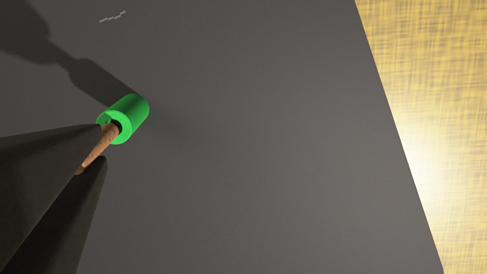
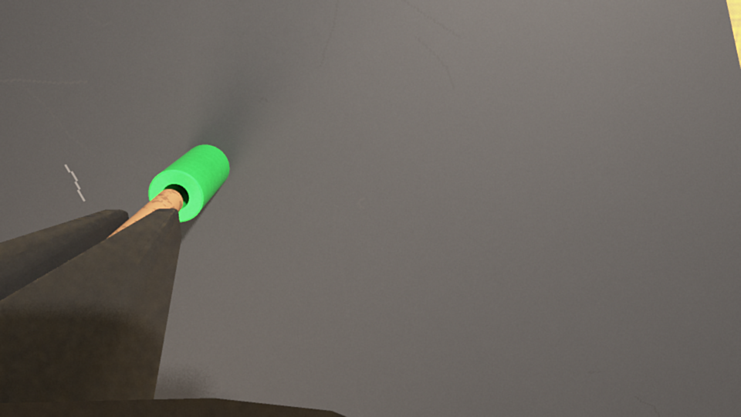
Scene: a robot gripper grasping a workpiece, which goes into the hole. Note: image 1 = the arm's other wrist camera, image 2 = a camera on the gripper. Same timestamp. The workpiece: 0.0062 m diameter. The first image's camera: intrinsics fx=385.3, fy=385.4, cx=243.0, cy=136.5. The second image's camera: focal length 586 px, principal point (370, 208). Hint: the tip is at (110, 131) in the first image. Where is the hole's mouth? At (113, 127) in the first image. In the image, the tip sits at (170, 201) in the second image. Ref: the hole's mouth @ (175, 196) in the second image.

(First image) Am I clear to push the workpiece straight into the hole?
Yes. It's lined up and straight, so push it straight in.
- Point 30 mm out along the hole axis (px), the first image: (82, 156)
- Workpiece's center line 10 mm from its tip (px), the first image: (100, 139)
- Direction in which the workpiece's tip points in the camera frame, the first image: [-0.01, -0.31, 0.95]
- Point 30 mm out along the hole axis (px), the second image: (129, 240)
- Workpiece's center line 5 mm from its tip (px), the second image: (163, 207)
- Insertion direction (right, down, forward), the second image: [-0.01, -0.31, 0.95]
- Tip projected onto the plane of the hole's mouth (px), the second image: (175, 196)
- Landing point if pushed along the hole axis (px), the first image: (113, 127)
